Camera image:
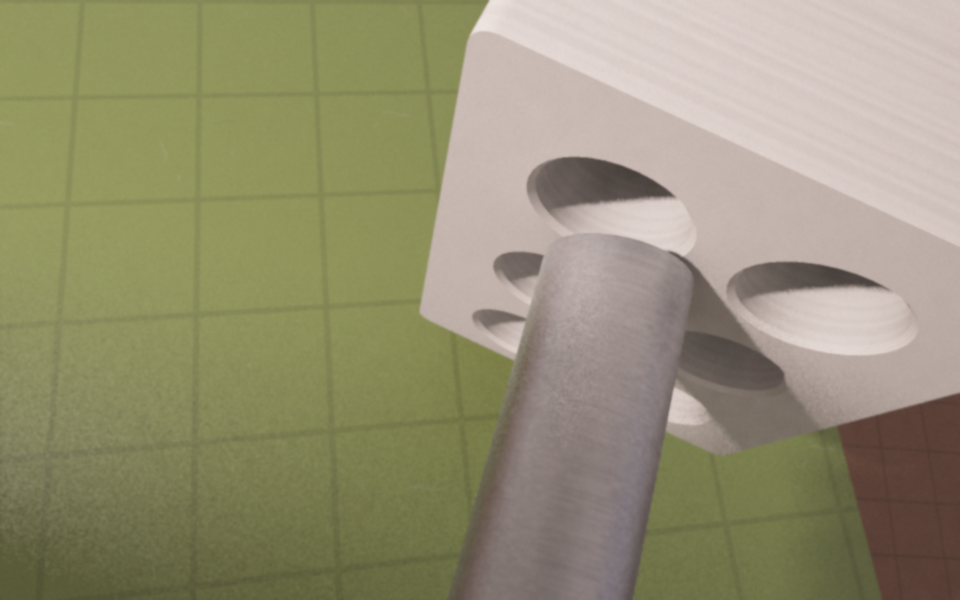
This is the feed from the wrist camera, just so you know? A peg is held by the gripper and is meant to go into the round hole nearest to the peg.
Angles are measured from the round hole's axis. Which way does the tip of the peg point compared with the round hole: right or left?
Left
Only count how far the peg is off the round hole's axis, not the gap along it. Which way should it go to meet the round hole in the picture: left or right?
Left
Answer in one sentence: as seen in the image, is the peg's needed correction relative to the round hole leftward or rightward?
Its needed correction is leftward.
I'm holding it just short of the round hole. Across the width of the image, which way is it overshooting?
To the right.
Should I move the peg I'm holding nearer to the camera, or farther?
I should move it nearer.
